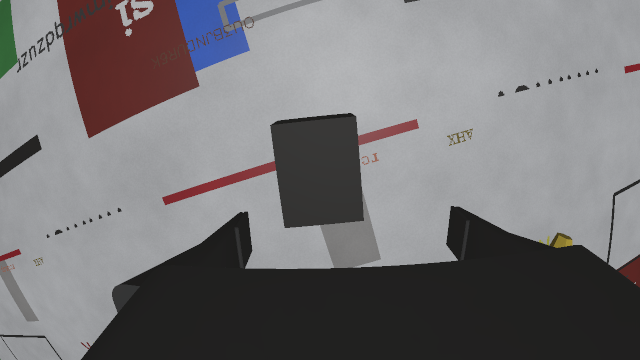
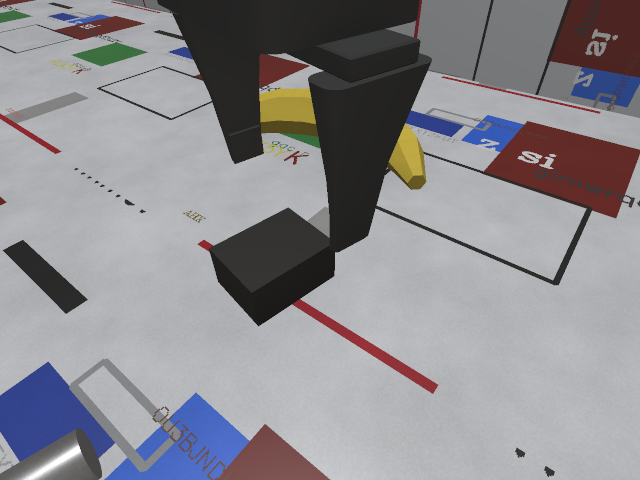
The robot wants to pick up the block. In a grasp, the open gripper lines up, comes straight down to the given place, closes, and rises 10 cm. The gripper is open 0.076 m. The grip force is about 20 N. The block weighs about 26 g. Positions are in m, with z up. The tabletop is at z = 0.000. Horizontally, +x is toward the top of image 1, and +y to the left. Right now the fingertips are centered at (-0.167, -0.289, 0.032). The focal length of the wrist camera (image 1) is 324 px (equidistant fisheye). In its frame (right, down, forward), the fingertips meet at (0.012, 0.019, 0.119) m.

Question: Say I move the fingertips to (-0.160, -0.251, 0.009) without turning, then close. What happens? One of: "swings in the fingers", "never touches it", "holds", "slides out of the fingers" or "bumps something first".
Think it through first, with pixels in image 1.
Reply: Open fingertips: (181, 195) and (347, 192)
Their height above the table: 0.009 m
Way in: a finger hits the block at (350, 182).
Answer: bumps something first

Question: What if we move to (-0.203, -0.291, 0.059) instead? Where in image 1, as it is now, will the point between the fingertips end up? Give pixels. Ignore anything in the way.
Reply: (357, 353)
